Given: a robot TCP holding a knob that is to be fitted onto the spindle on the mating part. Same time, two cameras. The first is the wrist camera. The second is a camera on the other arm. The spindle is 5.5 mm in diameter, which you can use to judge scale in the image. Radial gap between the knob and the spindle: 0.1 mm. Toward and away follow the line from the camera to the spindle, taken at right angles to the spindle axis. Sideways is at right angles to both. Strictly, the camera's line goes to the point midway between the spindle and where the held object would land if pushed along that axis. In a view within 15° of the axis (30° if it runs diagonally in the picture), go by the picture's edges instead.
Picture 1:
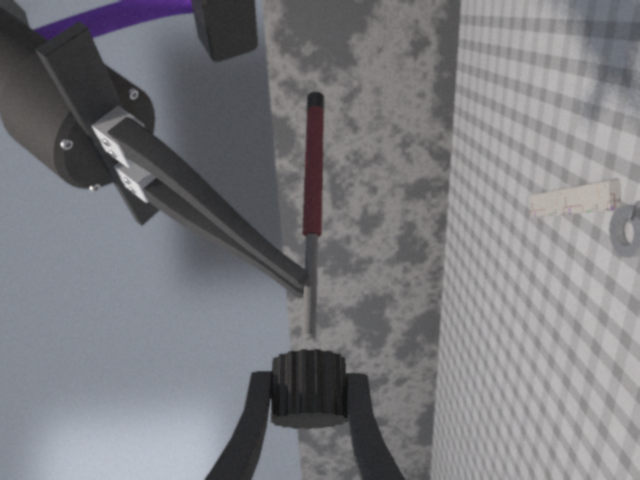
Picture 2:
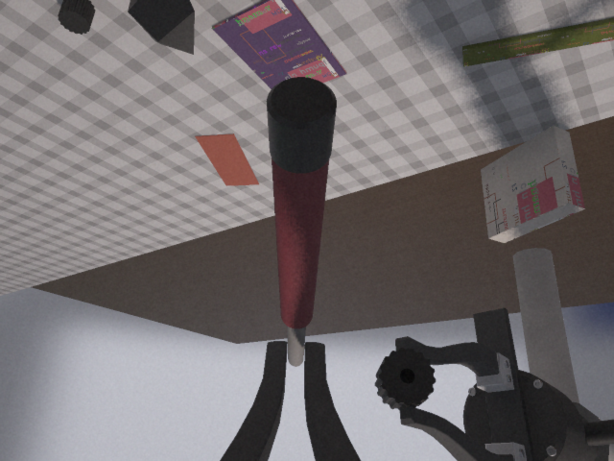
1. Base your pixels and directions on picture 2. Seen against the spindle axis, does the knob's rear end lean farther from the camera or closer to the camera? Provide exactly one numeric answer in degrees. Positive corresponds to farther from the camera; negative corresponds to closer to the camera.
3.4
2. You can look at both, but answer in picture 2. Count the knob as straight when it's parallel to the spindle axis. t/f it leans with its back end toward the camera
false
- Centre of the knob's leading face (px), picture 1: (308, 361)
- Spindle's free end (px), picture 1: (309, 338)
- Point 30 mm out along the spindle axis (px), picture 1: (306, 418)
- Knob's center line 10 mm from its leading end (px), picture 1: (309, 394)
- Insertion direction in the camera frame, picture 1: [0.02, -0.88, 0.47]
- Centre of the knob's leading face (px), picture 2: (407, 375)
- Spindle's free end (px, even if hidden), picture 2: (295, 359)
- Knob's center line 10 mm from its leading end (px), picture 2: (403, 380)
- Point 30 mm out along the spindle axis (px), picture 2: (295, 378)
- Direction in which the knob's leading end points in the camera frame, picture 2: [-0.03, -0.46, -0.89]
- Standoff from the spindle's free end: 20.4 mm
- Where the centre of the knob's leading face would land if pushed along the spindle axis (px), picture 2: (419, 362)
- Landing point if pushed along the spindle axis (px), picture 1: (310, 297)
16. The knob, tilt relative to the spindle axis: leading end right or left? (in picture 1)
Left
